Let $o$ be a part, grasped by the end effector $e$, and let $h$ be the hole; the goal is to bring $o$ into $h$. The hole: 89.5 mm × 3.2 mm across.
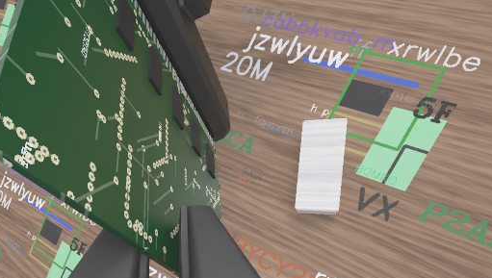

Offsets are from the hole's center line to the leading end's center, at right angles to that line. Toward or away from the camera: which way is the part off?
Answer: Toward the camera

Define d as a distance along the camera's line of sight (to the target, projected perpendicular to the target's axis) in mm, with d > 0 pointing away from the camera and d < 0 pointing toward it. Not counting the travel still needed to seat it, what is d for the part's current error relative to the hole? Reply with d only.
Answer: -2.4

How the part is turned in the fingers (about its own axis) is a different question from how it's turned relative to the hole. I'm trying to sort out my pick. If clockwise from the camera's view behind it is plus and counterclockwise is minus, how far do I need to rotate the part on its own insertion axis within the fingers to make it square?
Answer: 27°

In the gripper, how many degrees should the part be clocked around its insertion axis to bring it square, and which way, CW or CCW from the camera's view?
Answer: 27° CW

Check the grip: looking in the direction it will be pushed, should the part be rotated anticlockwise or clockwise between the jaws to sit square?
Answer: It should be rotated clockwise between the jaws.
